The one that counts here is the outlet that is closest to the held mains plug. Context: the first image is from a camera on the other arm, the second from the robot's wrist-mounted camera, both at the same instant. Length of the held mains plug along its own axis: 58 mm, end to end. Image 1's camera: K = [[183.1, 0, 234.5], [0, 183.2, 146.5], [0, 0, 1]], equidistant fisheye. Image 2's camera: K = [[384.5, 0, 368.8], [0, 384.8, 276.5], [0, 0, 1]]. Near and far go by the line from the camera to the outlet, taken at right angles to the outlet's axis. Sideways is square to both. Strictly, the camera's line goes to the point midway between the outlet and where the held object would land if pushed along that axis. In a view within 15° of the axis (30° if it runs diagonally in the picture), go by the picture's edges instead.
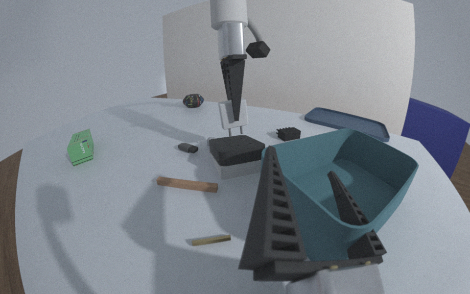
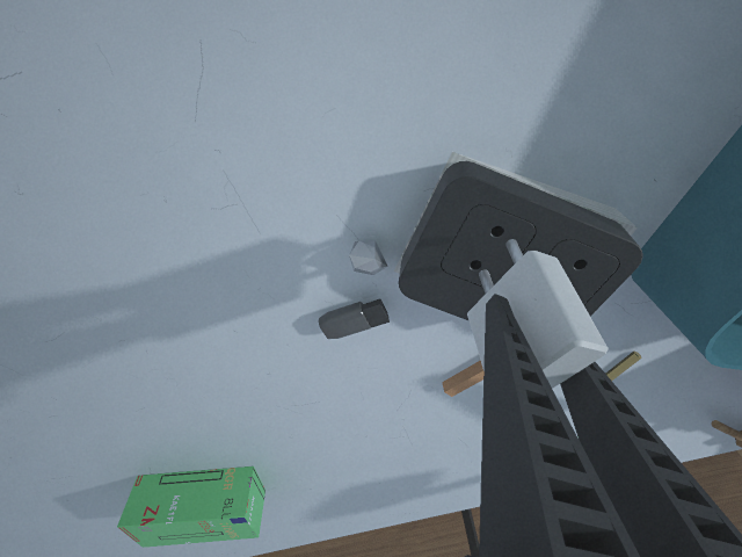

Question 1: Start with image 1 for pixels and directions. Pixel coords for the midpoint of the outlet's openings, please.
(235, 139)
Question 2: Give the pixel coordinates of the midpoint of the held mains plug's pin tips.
(236, 135)
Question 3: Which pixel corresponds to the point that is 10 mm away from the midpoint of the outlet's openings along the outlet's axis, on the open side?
(234, 133)
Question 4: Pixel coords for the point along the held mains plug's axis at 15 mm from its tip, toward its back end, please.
(235, 126)
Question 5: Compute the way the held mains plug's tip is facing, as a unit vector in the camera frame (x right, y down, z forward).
[0.12, 0.85, 0.51]
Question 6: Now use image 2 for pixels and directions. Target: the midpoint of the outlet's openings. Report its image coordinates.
(486, 249)
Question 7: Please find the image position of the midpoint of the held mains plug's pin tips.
(496, 257)
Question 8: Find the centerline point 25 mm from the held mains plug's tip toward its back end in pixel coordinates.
(515, 303)
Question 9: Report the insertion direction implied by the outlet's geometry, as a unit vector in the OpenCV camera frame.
[0.14, -0.57, 0.81]
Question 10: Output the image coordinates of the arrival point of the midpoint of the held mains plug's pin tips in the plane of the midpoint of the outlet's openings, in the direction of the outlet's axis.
(494, 249)
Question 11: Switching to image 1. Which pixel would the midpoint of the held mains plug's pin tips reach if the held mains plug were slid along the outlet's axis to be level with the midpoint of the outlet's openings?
(236, 139)
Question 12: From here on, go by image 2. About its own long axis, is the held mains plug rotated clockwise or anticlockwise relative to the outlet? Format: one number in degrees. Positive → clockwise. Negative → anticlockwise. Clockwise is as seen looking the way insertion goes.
5
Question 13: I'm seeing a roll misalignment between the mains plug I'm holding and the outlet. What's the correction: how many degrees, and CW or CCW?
5° CCW
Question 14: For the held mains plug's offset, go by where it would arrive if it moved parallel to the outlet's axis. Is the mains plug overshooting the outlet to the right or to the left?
right
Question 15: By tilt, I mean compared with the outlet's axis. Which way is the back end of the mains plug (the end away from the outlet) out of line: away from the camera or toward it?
Away from the camera
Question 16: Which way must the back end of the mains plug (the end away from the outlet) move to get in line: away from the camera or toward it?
Toward it
